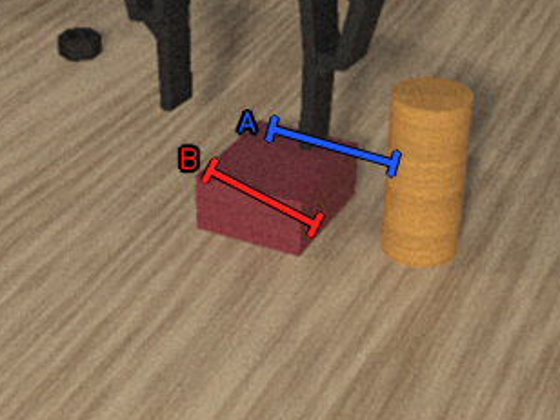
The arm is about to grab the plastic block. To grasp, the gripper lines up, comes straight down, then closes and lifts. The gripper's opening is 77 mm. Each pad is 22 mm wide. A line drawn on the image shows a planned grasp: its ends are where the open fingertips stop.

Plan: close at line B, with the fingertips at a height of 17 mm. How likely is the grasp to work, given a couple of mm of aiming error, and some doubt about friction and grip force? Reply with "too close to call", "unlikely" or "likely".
likely
